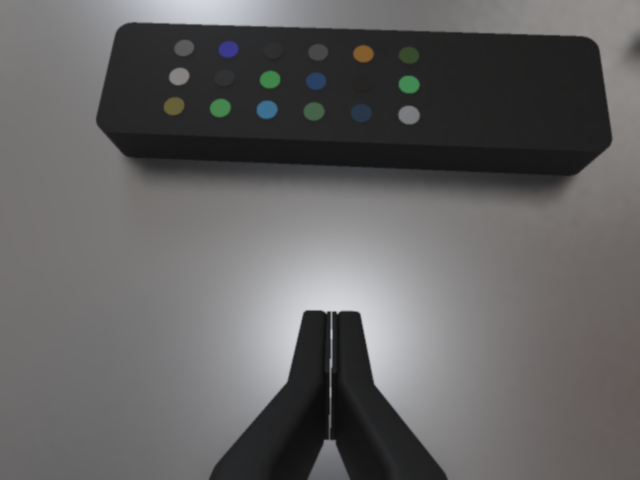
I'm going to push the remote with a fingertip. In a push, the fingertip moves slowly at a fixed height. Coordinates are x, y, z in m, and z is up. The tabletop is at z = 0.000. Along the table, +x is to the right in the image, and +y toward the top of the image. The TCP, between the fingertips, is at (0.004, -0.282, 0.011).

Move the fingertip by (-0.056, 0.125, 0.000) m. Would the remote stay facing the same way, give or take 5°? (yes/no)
no
